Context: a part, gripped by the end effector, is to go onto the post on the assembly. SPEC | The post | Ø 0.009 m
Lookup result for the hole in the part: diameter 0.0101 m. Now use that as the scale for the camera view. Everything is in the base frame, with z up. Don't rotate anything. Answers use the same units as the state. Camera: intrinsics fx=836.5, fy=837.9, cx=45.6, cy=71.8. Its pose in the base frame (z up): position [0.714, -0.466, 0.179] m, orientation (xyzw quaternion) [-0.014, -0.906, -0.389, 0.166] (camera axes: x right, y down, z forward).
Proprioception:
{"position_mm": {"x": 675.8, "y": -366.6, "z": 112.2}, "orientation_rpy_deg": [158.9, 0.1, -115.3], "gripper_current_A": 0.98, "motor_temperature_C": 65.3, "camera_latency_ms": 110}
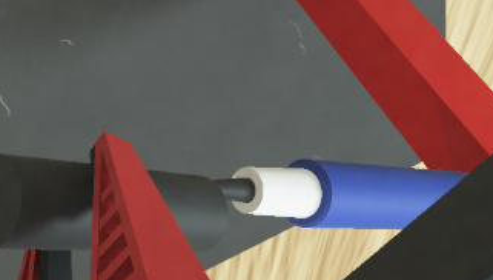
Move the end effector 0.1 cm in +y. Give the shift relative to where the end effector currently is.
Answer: {"x": 0.0, "y": 1.0, "z": 0.0}
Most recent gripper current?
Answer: 0.98 A
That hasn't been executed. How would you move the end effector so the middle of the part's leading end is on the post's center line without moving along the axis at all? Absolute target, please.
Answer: {"x": 675.3, "y": -367.9, "z": 107.8}
